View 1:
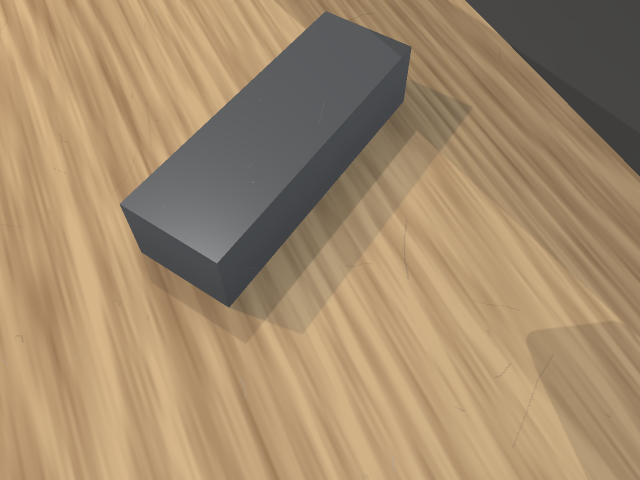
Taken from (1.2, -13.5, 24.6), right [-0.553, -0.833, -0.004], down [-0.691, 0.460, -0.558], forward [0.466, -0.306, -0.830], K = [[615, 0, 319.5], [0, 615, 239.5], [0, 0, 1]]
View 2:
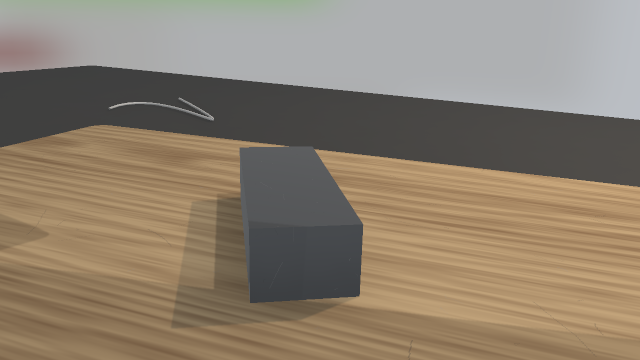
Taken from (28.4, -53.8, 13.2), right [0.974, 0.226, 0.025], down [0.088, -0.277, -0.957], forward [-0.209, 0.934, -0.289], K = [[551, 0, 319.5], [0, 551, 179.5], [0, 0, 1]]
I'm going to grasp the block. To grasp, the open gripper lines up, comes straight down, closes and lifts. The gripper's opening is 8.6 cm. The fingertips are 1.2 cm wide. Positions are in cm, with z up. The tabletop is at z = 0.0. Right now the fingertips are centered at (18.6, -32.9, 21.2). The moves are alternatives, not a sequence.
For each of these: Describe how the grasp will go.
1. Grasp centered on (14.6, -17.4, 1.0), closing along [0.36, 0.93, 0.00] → It slips out as the fingers close.
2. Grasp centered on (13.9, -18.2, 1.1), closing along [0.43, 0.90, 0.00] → It slips out as the fingers close.
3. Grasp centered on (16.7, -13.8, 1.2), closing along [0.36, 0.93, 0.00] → A finger hits the block on the way in.
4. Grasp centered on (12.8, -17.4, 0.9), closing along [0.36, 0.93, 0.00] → The fingers miss it, and close on air.
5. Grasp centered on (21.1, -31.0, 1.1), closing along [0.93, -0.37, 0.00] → It slips out as the fingers close.
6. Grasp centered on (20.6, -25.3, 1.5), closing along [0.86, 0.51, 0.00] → It's held firmly, and lifts cleanly.
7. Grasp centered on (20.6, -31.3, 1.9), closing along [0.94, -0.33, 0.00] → It slips out as the fingers close.
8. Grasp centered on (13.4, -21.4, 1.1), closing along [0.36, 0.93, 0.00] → A finger hits the block on the way in.
